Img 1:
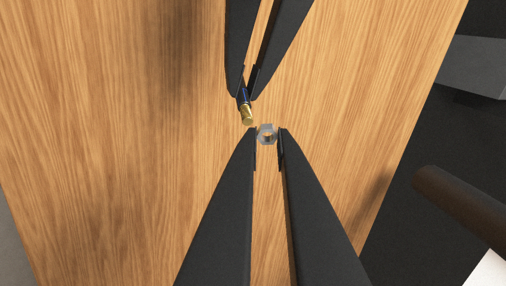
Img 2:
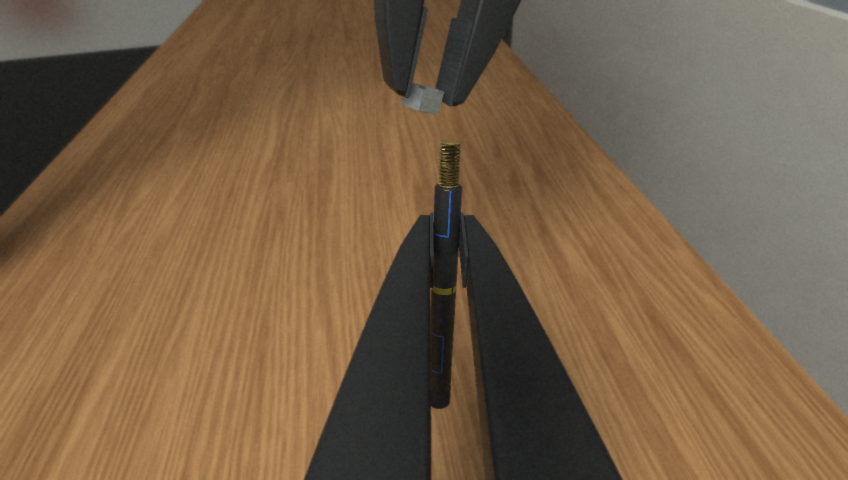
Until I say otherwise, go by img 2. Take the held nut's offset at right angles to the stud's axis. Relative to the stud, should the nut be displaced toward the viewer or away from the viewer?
Away from the viewer
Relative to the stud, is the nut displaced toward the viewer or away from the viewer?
Toward the viewer
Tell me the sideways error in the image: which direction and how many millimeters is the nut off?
Left, 10.7 mm
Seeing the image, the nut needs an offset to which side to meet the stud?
The right
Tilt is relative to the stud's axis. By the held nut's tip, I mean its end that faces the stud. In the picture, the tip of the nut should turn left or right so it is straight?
right
